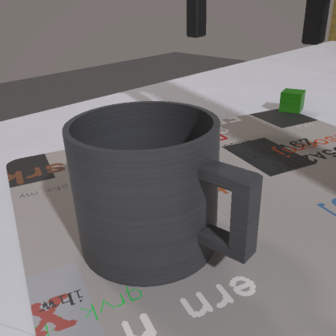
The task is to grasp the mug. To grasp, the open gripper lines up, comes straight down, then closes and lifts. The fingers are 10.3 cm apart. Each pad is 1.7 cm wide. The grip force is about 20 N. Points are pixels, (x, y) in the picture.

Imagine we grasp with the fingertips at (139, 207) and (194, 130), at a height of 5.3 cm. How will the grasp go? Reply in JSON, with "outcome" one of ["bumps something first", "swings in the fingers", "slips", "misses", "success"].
{"outcome": "success"}
